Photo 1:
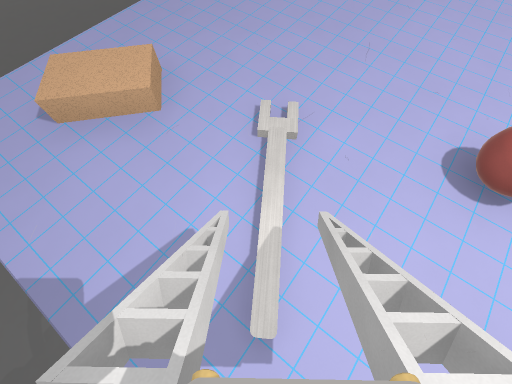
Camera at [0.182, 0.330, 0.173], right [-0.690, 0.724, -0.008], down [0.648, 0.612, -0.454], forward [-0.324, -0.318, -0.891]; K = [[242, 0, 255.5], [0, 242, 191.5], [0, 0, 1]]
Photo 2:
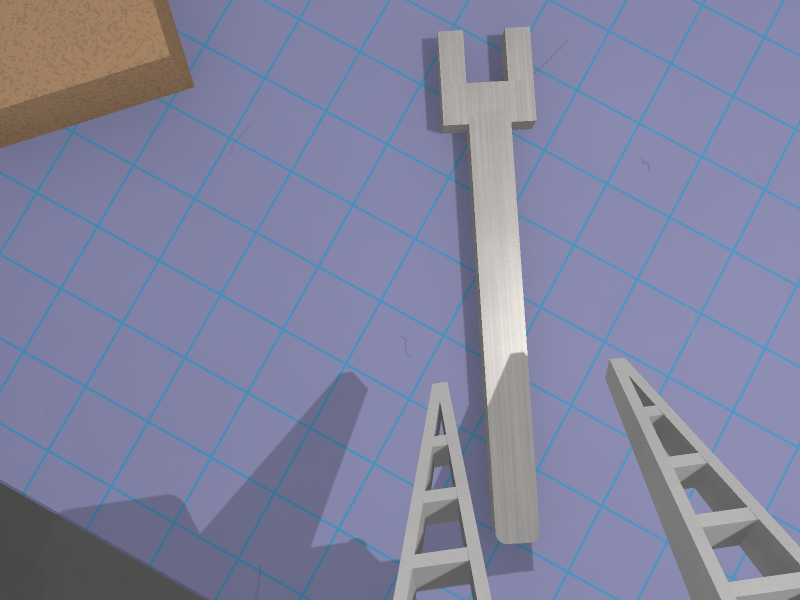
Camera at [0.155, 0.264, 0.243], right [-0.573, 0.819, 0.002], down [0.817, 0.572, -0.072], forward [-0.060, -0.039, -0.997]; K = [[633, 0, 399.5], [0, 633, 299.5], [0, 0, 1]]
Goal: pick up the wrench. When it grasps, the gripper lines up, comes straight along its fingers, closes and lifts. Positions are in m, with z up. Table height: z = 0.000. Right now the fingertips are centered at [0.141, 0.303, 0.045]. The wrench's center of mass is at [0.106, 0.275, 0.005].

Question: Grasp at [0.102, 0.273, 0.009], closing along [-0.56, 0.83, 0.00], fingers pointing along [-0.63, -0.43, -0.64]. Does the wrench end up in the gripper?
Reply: Yes
